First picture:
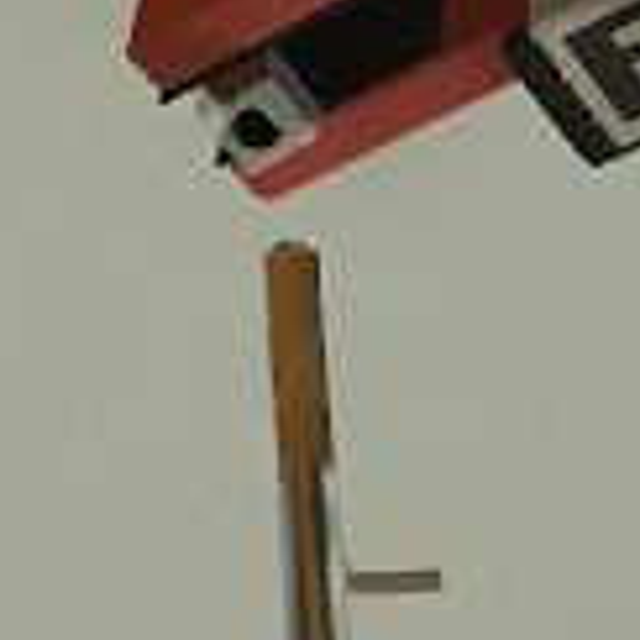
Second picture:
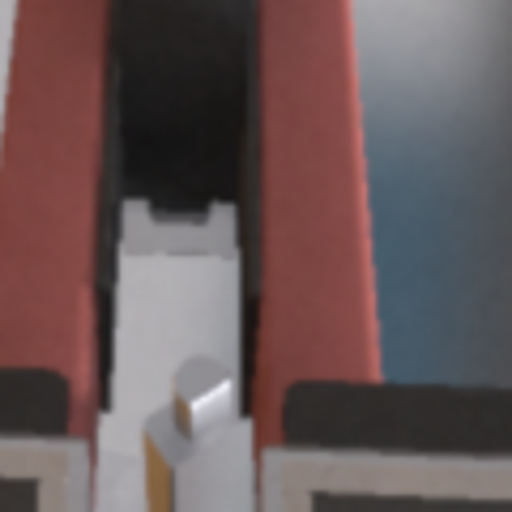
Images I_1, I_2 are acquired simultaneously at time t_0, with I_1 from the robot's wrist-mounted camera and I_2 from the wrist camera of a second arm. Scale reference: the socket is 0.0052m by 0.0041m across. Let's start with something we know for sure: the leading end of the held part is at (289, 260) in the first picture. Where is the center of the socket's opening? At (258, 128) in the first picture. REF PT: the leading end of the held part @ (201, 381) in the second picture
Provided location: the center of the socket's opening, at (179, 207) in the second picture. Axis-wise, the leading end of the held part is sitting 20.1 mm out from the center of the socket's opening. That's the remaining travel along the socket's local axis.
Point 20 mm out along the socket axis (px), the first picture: (253, 256)
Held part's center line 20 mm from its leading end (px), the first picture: (300, 408)
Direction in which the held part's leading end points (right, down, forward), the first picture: [-0.02, -0.61, 0.79]
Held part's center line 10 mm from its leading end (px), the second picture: (200, 452)
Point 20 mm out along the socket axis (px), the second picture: (177, 350)
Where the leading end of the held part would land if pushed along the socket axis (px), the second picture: (206, 236)
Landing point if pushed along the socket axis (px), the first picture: (291, 130)
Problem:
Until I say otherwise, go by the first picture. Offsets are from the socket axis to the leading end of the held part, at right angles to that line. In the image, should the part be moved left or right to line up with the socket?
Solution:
Left
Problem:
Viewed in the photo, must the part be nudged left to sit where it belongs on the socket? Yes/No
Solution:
Yes
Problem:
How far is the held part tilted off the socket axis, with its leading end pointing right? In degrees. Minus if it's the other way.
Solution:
-3.1
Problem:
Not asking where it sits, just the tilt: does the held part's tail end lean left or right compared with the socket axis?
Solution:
Right
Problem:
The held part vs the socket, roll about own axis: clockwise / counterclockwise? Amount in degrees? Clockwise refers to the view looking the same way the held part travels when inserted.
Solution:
35.0° clockwise
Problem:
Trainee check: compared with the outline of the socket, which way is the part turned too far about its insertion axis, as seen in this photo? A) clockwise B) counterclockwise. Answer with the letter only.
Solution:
A
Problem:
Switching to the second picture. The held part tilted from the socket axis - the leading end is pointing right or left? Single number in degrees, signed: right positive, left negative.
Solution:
-0.6
